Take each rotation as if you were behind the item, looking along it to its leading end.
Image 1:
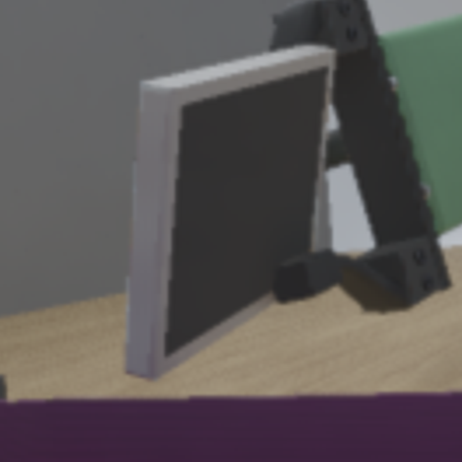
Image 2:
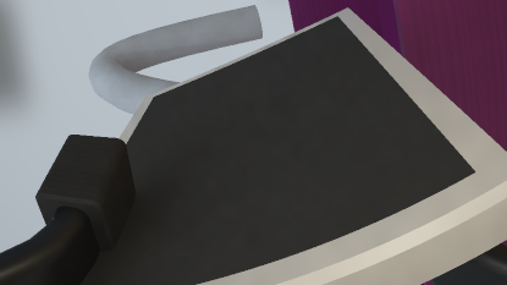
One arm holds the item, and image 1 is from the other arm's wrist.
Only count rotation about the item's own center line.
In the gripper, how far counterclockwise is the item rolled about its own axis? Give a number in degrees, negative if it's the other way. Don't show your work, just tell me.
24
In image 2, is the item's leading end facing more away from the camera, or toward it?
away
